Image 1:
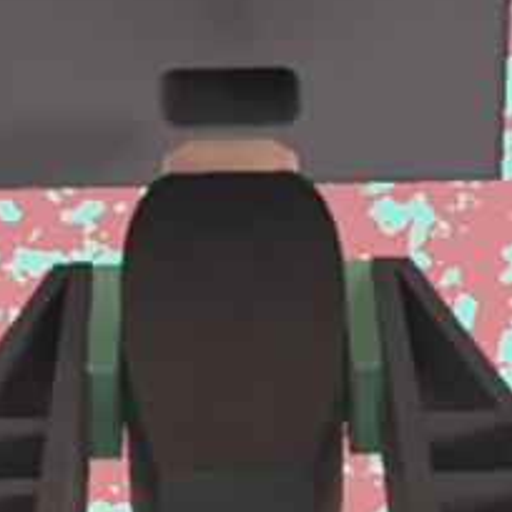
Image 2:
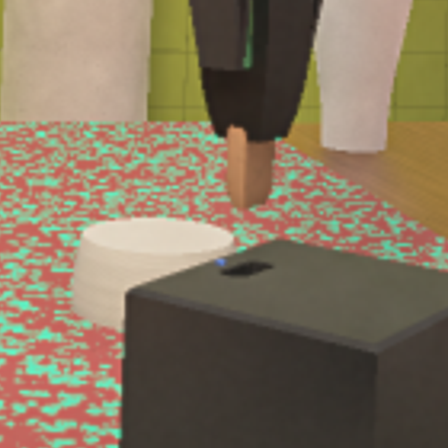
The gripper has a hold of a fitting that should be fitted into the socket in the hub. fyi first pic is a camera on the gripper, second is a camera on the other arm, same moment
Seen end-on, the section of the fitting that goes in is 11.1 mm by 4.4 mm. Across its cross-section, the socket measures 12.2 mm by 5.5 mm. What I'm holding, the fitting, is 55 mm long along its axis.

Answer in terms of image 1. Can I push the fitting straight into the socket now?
Yes. It's lined up and straight, so guide it straight in.
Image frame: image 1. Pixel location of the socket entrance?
[229, 98]
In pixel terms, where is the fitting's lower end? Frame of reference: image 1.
[230, 155]
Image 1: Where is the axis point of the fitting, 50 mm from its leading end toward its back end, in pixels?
[236, 488]
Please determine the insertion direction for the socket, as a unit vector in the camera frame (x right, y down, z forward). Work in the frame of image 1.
[0.00, -0.51, 0.86]
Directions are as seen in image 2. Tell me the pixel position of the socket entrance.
[247, 268]
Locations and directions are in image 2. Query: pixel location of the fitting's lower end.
[249, 205]
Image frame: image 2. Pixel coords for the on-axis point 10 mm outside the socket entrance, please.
[248, 214]
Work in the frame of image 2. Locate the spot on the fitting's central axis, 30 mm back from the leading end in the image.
[255, 43]
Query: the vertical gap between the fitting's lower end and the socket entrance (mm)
11.7 mm
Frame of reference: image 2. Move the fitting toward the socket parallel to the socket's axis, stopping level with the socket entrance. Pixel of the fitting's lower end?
[247, 268]
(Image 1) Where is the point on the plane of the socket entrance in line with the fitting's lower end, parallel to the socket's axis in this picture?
[229, 98]
